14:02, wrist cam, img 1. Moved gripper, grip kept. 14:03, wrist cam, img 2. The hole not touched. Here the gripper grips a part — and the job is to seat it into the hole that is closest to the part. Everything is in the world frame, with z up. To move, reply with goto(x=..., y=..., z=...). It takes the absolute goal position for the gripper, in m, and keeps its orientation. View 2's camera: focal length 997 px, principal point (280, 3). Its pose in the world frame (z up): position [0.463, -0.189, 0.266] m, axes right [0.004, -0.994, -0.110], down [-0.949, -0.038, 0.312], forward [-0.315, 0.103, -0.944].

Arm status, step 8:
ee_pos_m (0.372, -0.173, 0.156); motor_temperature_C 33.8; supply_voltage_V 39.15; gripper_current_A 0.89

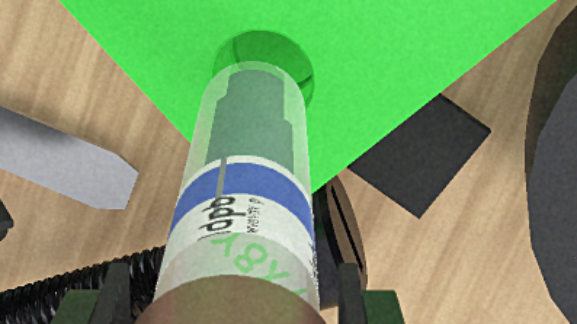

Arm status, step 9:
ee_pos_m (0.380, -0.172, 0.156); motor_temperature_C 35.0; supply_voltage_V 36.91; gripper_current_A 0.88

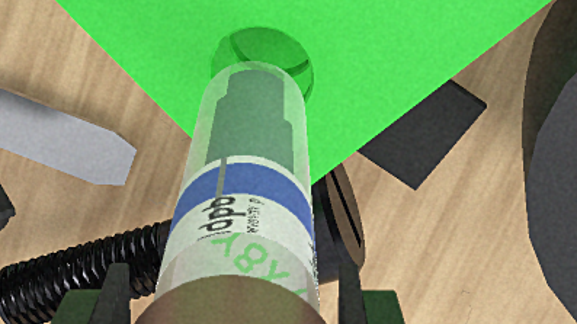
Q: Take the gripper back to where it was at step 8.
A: goto(x=0.372, y=-0.173, z=0.156)
